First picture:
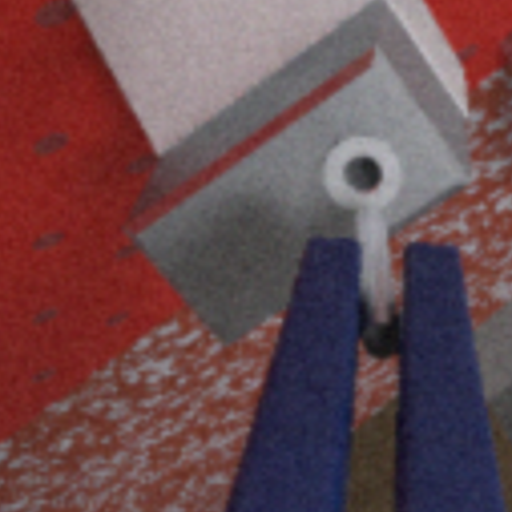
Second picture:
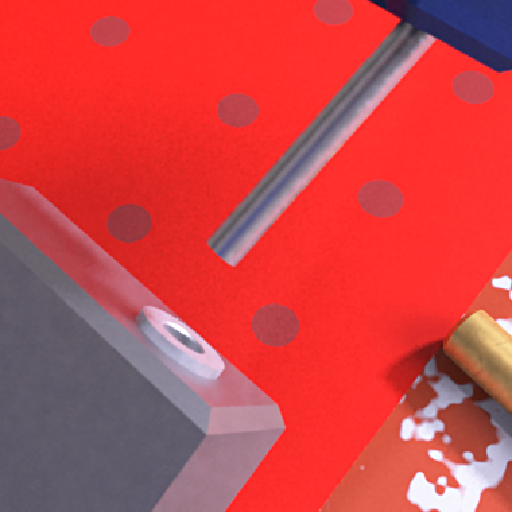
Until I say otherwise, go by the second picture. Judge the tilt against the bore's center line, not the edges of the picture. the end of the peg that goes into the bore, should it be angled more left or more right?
right

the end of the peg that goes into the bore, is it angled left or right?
left

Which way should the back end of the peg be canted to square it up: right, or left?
It should be canted left.

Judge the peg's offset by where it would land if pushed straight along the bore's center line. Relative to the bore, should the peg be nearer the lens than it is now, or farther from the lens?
Farther

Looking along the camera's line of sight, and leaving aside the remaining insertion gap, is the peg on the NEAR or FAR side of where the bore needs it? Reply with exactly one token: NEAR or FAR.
NEAR

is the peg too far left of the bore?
yes

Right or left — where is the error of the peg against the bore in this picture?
Left

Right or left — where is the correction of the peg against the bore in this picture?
Right
